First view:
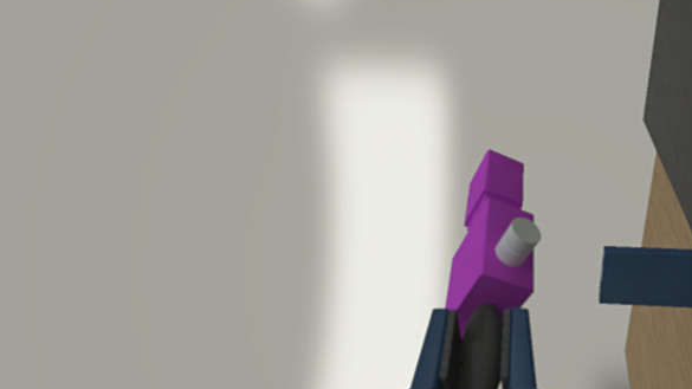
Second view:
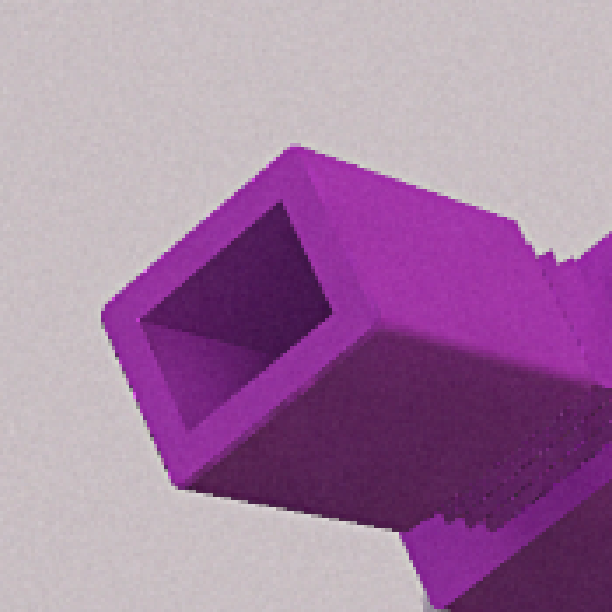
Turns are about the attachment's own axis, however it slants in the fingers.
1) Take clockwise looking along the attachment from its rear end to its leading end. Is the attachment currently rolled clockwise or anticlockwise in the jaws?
clockwise
